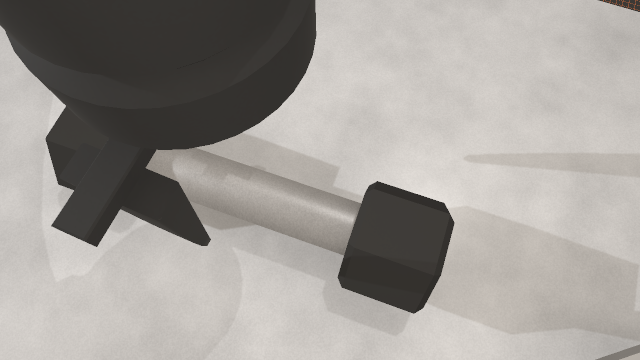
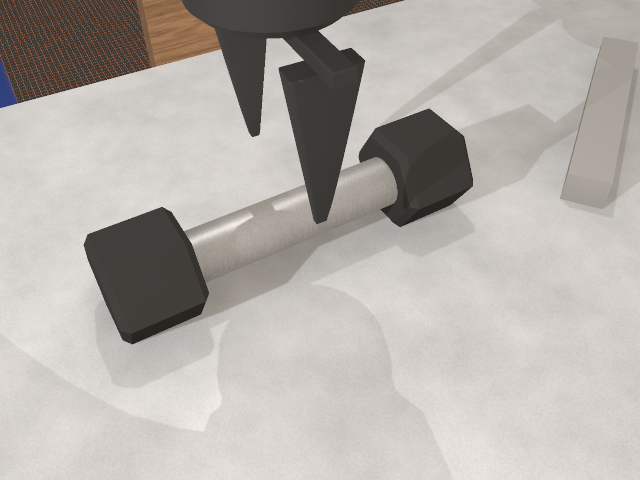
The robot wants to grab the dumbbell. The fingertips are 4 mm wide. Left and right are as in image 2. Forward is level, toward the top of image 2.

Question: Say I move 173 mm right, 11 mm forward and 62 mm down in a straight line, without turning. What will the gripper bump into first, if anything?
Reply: The dumbbell
